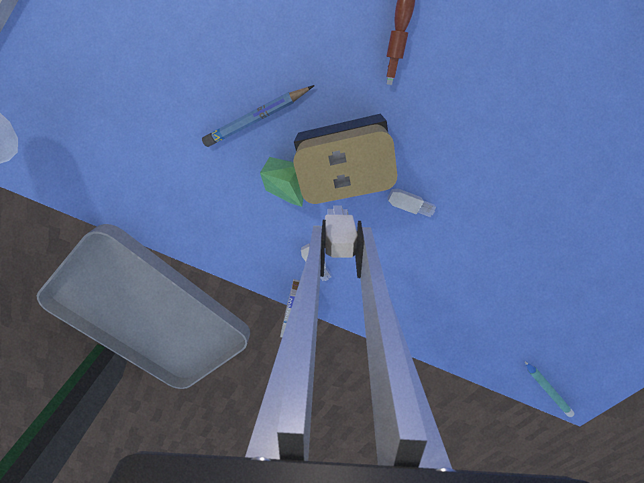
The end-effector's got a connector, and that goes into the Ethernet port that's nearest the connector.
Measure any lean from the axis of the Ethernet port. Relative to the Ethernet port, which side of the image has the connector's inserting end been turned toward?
Left
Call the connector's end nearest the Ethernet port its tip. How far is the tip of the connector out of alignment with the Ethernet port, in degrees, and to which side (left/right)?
2 degrees, left
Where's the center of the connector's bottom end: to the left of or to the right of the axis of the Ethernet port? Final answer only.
Left
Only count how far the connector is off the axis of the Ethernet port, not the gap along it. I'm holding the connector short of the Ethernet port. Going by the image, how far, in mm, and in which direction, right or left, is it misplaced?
4.2 mm, left
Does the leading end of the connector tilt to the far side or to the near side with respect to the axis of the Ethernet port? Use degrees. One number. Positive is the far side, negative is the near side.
3
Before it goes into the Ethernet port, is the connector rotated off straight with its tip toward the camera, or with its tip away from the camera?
It's rotated with its tip away from the camera.
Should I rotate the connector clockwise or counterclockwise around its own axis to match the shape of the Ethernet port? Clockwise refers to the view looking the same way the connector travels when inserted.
Counterclockwise
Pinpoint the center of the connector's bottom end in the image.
(337, 214)
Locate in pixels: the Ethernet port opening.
(342, 182)
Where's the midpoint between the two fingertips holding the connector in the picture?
(340, 237)
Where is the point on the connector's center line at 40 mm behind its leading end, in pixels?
(341, 244)
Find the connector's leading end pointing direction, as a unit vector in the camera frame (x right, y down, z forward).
[0.01, -0.45, 0.90]
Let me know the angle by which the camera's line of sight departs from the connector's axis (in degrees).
22°
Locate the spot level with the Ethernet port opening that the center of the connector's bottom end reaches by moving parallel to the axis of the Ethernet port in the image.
(336, 181)
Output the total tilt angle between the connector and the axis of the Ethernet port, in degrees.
4°
